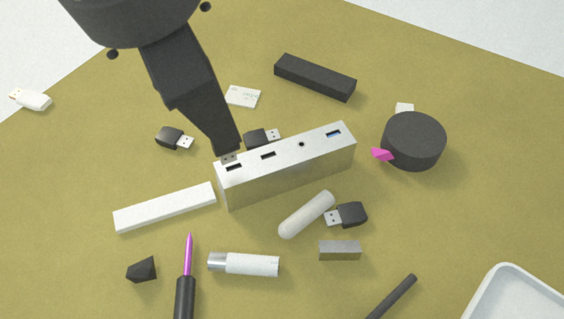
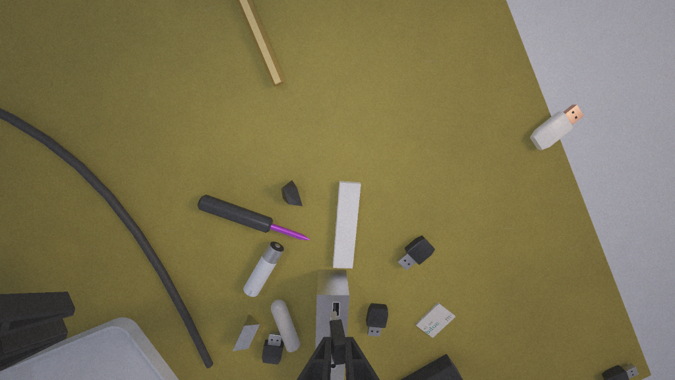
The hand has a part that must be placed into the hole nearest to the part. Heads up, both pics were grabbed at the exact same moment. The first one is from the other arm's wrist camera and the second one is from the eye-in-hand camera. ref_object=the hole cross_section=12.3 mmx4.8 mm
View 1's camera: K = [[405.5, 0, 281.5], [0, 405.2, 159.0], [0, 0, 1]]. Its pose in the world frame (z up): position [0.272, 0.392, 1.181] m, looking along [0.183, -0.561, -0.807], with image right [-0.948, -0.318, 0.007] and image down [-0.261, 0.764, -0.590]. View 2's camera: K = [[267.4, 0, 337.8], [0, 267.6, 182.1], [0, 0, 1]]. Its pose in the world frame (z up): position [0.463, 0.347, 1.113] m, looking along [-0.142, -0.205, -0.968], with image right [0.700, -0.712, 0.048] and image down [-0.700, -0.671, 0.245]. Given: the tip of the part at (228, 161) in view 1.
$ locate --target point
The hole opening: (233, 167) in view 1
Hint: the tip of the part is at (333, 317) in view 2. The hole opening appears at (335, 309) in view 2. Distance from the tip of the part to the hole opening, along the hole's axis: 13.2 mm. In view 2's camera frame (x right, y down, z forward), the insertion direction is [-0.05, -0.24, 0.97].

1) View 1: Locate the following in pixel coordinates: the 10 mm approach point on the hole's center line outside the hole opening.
(232, 159)
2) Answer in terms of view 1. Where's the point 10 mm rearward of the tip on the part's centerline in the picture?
(227, 151)
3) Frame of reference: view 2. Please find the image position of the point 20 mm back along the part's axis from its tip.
(337, 339)
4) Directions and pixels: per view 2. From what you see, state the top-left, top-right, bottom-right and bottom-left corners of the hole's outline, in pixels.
(333, 302), (339, 302), (338, 315), (332, 315)
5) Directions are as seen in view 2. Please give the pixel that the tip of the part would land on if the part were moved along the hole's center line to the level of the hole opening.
(332, 305)
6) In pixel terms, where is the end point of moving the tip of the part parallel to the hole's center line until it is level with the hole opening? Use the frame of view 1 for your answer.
(230, 171)
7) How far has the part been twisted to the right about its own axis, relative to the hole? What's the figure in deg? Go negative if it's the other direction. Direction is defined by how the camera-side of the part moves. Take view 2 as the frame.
-3
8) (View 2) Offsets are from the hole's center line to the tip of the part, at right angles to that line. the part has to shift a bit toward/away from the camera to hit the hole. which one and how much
away, 3.6 mm
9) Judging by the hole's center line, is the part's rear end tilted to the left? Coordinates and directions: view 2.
no
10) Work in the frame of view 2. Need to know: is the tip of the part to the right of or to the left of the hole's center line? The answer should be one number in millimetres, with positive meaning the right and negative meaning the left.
-2.5
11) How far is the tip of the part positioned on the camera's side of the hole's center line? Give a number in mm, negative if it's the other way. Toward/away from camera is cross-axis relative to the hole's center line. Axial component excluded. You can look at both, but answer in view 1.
3.4
